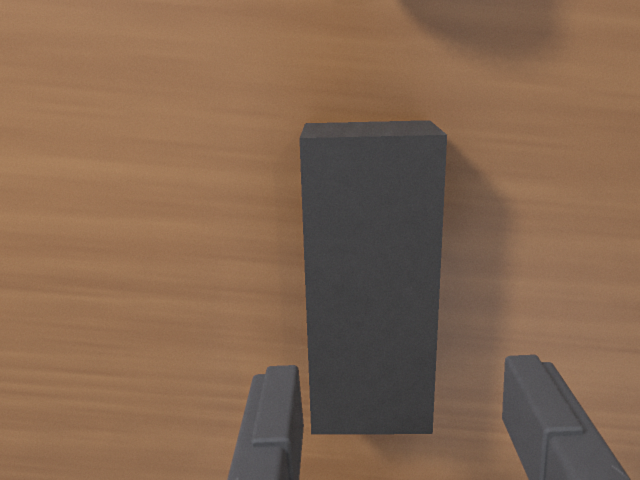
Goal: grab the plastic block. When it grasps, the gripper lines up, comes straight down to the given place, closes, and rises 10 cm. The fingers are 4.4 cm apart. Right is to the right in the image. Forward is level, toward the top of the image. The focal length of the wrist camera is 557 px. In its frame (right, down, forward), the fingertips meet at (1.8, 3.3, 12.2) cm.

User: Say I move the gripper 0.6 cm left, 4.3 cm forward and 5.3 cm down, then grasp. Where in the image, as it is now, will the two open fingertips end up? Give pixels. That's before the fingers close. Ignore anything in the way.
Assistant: (290, 157) and (446, 147)

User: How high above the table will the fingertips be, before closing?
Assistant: 1.2 cm

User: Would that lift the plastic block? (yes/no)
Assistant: yes

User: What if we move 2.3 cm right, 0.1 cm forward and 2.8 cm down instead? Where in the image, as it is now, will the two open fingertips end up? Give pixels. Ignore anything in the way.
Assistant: (393, 333) and (561, 325)
